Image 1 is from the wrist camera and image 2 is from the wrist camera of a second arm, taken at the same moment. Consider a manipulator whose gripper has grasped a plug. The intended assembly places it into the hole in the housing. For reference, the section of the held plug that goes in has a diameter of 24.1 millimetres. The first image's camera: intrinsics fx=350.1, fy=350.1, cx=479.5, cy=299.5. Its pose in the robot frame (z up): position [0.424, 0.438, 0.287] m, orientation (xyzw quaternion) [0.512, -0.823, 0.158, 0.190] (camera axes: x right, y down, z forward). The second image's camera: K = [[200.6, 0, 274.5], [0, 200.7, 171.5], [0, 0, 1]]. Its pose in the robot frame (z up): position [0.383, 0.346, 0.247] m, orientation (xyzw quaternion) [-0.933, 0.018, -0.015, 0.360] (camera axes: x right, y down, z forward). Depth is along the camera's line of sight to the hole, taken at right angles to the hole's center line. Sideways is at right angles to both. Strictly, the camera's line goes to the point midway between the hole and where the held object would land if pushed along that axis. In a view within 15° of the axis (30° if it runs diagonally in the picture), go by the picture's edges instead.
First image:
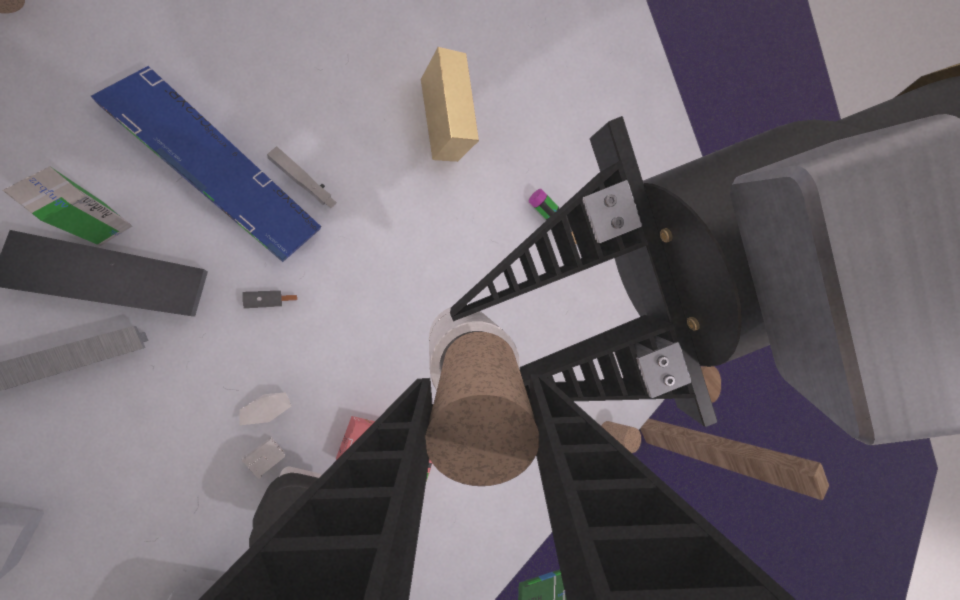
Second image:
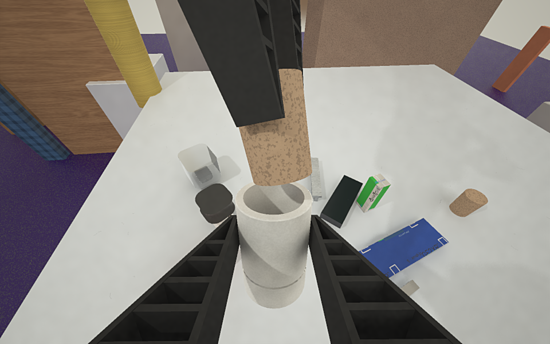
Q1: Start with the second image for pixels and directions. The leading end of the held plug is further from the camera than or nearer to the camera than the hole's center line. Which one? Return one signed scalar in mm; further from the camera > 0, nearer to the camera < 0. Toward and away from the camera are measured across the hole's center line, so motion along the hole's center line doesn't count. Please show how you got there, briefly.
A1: The second image: leading end at x=282, y=175, hole at x=273, y=195
The first image: leading end at x=480, y=364, hole at x=475, y=366
Let g be the gap along the axis, d the offset away from the second image's camera, and s the offset to the right in the second image
s ≈ 3.4 mm
In the second image it looks 7.5 mm out along the axis: 0.84 g + 0.54 d - 0.01 s = 7.5
In the first image it looks 1.5 mm across the axis (right is positive): -1.0 d + 0.08 s = 1.5
Solving: g = 9.8 mm, d = -1.2 mm
Final answer: -1.2
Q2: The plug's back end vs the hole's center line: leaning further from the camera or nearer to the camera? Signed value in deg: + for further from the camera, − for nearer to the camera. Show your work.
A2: If it were straight, the plug would be seen about 63° from end-on
It's seen about 75° from end-on
Its back end leans 75 - 63 = 12° further from the camera, so its leading end points nearer to the camera
Final answer: 12
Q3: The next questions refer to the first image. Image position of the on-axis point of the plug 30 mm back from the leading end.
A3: x=482, y=430
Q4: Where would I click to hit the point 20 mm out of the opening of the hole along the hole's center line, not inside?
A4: x=485, y=386
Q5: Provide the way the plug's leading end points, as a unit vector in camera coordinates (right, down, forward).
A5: [-0.02, -0.34, 0.94]
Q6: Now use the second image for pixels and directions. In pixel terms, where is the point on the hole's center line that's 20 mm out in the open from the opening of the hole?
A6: x=273, y=149
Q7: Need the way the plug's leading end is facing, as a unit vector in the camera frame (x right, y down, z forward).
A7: [0.19, 0.96, 0.23]
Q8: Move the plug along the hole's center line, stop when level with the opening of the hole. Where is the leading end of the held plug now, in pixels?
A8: x=282, y=197
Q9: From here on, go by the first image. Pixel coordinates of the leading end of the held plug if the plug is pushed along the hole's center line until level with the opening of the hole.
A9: x=475, y=356
